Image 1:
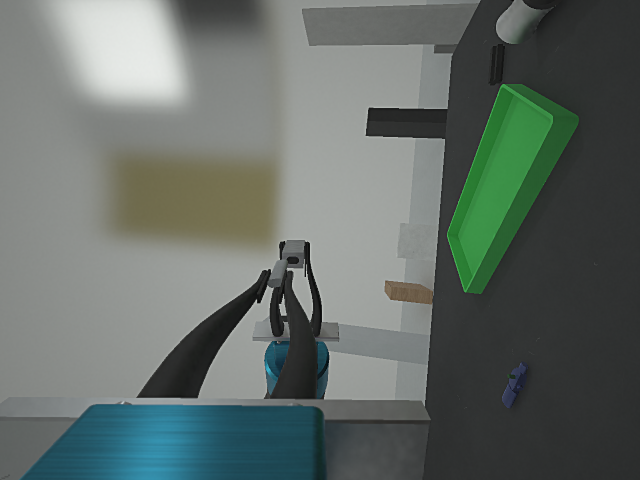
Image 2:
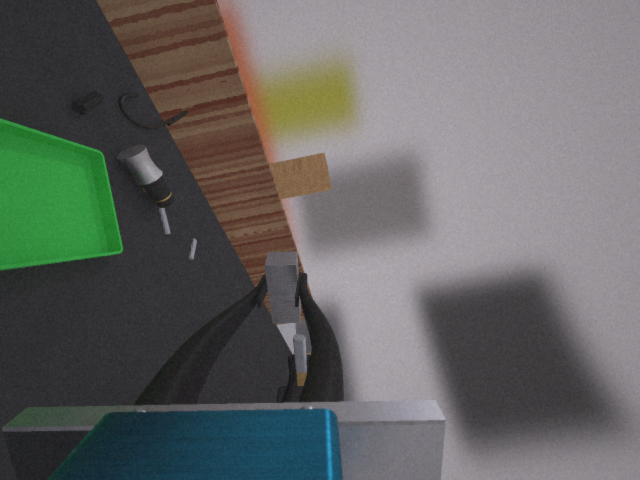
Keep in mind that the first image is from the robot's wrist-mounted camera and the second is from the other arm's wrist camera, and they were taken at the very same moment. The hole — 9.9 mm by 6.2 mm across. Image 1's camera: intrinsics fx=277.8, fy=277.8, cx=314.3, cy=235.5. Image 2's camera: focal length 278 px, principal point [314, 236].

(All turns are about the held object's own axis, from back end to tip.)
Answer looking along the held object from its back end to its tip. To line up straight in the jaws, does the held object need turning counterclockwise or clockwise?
Clockwise
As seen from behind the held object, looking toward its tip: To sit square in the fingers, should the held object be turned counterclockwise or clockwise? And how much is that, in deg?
Clockwise, 10.3°
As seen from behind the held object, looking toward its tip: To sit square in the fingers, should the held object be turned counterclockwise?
No
